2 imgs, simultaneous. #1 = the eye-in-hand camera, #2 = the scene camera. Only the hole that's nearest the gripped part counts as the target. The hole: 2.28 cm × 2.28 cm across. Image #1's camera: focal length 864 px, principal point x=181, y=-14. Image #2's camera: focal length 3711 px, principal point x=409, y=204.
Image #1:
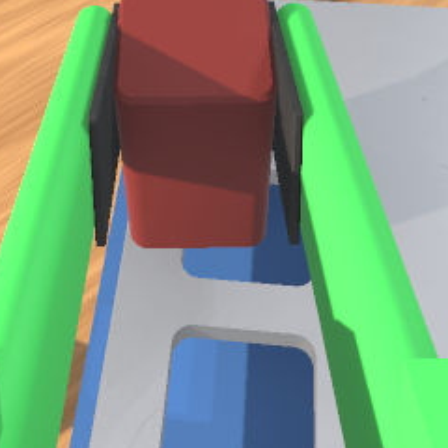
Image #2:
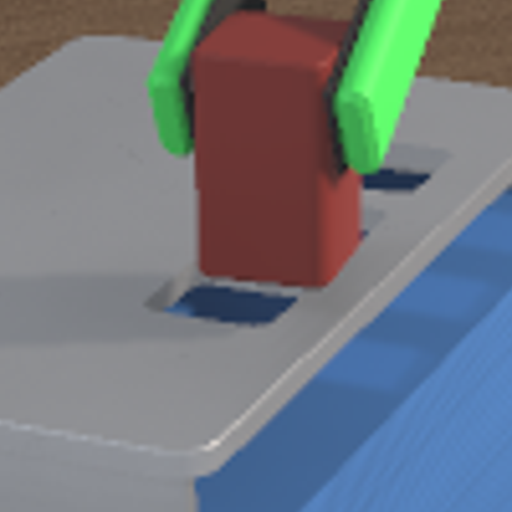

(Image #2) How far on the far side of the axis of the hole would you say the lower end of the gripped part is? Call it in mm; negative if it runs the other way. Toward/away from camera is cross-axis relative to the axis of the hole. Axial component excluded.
-4
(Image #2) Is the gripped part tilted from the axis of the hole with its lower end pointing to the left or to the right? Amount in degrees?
0°
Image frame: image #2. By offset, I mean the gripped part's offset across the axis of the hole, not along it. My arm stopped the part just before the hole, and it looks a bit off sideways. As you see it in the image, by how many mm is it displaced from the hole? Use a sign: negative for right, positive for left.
-8 mm
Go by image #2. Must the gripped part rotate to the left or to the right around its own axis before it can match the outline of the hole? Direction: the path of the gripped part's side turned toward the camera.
left
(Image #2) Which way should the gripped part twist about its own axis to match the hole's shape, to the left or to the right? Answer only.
left
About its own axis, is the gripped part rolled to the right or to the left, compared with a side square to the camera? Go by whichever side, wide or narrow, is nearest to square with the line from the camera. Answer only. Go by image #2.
left
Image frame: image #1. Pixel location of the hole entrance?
x=250, y=222
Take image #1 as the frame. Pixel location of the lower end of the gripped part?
x=197, y=191
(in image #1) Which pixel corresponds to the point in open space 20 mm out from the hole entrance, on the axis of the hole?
x=253, y=154
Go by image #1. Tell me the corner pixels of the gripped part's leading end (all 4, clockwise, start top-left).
x=138, y=142, x=254, y=141, x=262, y=245, x=134, y=247
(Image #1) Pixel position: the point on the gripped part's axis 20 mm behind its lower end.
x=195, y=118
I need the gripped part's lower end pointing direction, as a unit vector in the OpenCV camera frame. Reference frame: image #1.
[0.02, 0.73, 0.68]
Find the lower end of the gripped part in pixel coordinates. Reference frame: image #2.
x=280, y=258
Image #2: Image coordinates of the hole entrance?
x=230, y=292
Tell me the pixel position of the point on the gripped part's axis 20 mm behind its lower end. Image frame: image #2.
x=278, y=143
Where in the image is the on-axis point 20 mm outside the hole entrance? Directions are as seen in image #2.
x=228, y=178
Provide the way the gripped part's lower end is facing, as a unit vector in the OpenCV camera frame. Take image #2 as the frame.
[0.00, 0.93, 0.37]
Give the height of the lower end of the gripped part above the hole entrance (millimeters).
8 mm
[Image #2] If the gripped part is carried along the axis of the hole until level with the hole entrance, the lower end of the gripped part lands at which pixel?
x=281, y=301
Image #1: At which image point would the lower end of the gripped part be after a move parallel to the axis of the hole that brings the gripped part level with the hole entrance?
x=197, y=215
